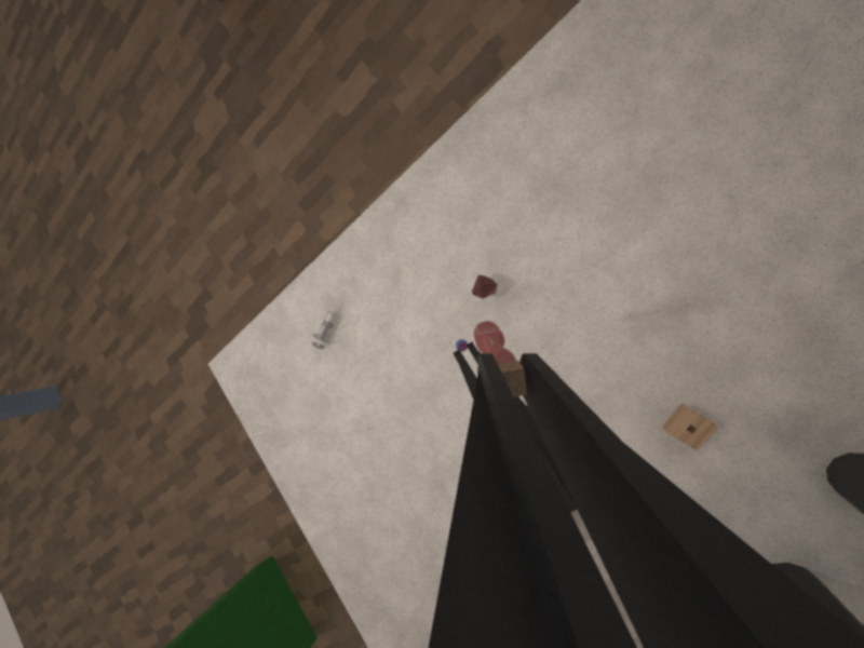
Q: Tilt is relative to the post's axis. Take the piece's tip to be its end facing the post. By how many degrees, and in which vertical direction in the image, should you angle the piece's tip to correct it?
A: 16° down
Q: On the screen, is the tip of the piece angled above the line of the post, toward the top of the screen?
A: Yes
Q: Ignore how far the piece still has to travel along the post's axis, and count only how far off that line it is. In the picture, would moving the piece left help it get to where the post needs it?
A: Yes
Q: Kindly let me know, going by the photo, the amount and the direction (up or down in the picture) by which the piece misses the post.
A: Up, 8 mm
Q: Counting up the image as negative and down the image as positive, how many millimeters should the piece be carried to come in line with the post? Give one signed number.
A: +8 mm
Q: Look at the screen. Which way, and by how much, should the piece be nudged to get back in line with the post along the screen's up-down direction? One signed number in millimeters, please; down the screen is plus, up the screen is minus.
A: +8 mm
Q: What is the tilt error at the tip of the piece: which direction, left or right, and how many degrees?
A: Left, 3°
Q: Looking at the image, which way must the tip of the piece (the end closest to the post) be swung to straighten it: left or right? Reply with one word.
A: right
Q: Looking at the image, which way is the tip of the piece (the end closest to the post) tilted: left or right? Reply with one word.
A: left
